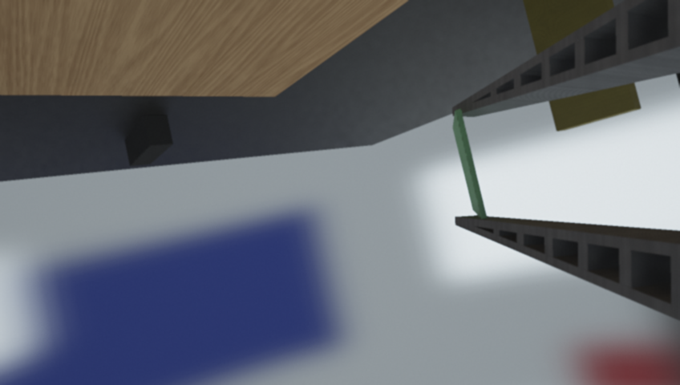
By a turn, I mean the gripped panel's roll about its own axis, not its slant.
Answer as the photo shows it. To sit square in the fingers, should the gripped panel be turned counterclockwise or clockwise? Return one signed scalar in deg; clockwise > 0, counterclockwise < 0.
11.9
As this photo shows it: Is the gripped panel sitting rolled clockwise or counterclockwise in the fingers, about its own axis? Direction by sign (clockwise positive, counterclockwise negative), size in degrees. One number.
-11.9
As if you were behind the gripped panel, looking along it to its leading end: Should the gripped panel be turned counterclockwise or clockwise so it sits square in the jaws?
clockwise
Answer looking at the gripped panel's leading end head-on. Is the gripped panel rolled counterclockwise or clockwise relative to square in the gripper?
clockwise
